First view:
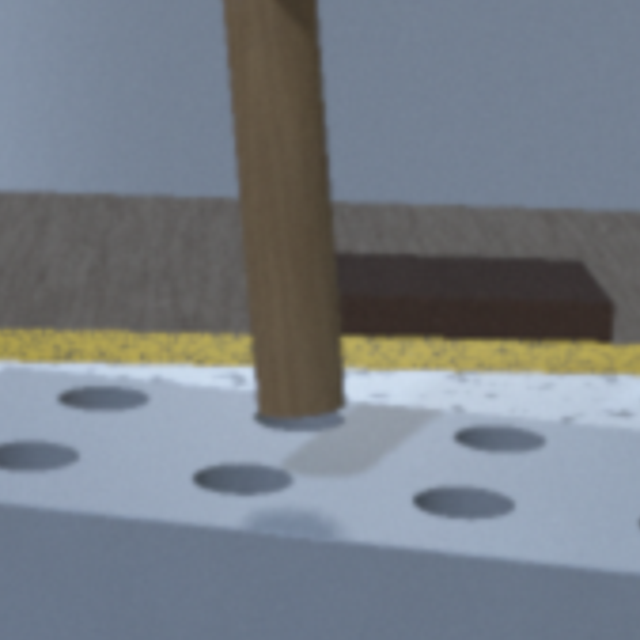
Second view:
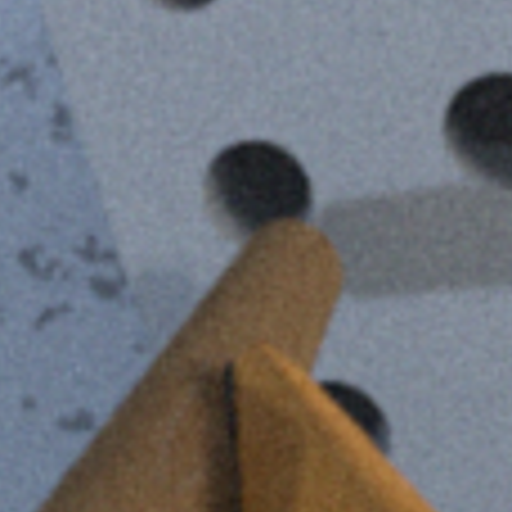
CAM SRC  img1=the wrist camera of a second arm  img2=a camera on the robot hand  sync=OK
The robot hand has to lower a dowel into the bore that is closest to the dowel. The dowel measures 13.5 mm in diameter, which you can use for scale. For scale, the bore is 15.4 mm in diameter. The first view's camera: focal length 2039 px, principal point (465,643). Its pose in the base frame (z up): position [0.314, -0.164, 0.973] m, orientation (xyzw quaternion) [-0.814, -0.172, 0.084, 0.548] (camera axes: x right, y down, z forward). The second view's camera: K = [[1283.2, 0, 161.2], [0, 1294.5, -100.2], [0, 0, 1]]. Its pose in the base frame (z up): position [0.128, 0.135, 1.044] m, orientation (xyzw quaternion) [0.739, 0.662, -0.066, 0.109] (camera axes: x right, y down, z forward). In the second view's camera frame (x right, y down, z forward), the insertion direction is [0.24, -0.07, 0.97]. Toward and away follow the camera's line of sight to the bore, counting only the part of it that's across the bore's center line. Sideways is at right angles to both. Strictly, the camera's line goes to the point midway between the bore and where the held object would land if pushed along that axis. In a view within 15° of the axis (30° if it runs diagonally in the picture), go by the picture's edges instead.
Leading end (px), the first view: (301,408)
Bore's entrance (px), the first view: (243,479)
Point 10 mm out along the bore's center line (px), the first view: (243,415)
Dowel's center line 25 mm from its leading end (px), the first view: (288,241)
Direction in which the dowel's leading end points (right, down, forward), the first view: [0.05, 0.95, 0.32]
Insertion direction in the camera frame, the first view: [-0.05, 0.92, 0.38]
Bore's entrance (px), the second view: (256,195)
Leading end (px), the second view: (289,273)
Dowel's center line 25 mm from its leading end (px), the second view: (260,326)
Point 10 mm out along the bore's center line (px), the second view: (243,218)
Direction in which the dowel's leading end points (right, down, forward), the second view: [0.22, 0.05, 0.97]
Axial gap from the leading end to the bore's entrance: 10.9 mm
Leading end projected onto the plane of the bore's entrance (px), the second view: (301,244)
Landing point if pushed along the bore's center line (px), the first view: (300,477)
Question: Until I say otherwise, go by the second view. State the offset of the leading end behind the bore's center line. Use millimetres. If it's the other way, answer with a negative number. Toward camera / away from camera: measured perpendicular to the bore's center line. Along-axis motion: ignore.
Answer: 3.2
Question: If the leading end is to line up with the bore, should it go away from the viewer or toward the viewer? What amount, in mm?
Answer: Toward, 3.2 mm
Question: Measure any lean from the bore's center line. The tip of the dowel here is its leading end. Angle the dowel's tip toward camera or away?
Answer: toward
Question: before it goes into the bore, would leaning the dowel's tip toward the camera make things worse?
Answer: no
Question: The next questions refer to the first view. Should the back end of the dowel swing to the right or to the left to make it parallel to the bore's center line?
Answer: Right
